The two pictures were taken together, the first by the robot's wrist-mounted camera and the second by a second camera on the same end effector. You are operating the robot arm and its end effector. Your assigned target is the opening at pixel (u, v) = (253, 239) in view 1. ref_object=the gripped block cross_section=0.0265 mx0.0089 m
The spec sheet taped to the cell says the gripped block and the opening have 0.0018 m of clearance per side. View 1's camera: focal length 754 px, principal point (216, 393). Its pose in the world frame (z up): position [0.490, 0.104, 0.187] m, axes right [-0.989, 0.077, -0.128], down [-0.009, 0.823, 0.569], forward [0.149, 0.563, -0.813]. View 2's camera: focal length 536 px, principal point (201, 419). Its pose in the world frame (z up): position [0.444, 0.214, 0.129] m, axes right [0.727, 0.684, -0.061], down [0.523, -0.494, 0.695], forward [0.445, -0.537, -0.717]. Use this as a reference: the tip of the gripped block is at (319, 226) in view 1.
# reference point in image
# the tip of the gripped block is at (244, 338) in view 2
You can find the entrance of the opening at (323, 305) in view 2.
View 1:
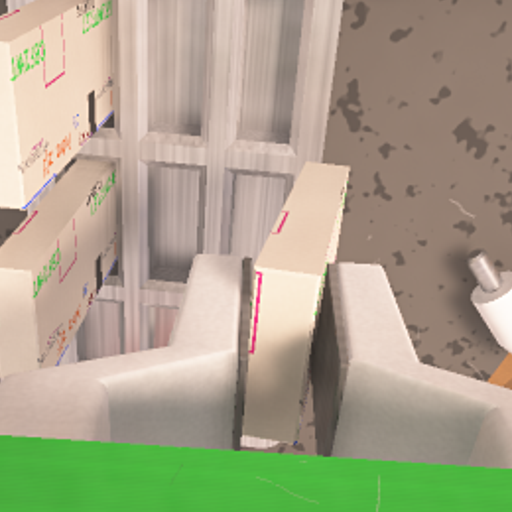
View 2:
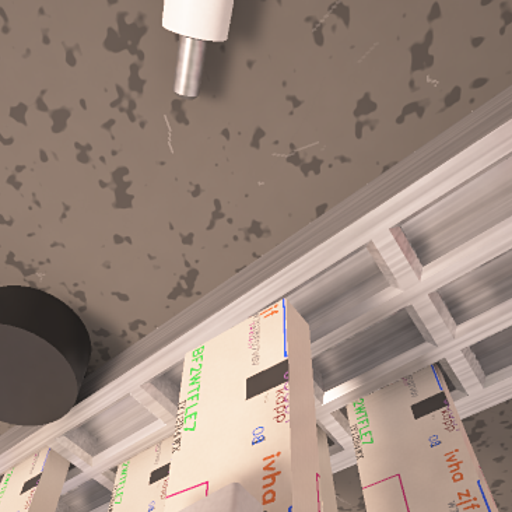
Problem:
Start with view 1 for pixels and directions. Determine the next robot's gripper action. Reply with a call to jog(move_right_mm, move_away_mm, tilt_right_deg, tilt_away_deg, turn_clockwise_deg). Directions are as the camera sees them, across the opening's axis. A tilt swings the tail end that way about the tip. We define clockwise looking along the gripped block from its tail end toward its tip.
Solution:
jog(-14.4, 13.4, 5, 5, 0)
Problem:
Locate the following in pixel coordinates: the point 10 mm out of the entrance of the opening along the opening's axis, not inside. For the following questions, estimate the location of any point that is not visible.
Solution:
(249, 256)
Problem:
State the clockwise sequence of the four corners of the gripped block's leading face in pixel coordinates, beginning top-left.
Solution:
(308, 163), (347, 168), (329, 285), (293, 280)
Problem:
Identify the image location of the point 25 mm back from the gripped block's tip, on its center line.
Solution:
(306, 266)
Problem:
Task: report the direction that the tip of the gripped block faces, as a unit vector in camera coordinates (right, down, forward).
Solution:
[0.21, -0.48, 0.85]
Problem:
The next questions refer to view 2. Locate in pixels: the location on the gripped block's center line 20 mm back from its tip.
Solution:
(242, 409)
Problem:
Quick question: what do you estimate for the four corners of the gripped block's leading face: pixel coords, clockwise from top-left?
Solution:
(188, 352), (284, 298), (306, 323), (210, 372)
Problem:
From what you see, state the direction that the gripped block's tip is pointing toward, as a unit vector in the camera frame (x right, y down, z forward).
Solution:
[0.08, -0.78, 0.62]
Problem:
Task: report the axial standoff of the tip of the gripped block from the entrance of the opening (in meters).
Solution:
0.0199 m
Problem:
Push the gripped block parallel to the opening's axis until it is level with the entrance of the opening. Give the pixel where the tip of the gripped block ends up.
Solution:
(245, 290)
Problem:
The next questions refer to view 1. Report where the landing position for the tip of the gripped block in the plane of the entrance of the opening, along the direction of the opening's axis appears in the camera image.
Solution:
(320, 193)
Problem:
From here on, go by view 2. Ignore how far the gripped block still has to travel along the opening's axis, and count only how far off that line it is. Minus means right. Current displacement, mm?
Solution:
18.4 mm
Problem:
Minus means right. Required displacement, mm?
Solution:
-18.4 mm
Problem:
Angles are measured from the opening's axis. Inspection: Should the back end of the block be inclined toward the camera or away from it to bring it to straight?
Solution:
The back end should be inclined 7° toward the camera.
